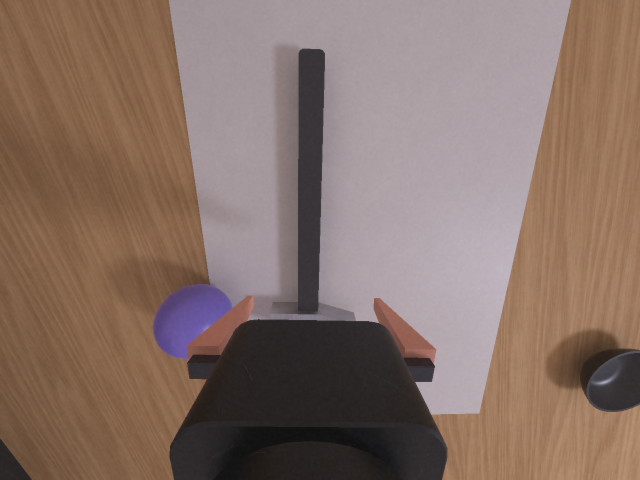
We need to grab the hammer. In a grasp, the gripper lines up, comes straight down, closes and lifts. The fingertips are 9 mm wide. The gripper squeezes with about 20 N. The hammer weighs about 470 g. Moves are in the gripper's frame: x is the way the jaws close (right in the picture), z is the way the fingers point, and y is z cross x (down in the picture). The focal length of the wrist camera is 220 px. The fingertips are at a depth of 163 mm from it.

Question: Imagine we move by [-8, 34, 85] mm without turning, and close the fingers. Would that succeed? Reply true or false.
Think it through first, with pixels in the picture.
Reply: Open fingertips: [268, 288] and [346, 290]
Their height above the table: 11 mm
Way in: clear.
The fingers overlap it by 8 mm from their tips.
Width at the pads: 22 mm
Once gripped, the pads press on it head-on.
Weight: about 470 g
Center of mass: [305, 302], 16 mm horizontally from the middle of where it's gripped
The pads can hold that.
Answer: true

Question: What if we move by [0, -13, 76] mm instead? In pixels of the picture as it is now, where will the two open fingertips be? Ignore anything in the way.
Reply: [273, 252] and [357, 254]

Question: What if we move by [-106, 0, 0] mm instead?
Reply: [107, 297] and [230, 300]

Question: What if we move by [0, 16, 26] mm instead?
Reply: [262, 302] and [364, 304]

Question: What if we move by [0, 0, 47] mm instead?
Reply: [267, 275] and [361, 277]

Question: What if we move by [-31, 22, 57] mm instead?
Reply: [239, 290] and [327, 291]

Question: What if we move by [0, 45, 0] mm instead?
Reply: [256, 352] and [368, 353]

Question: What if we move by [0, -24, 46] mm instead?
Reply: [266, 251] and [363, 253]

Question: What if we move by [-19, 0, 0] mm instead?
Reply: [227, 300] and [348, 302]
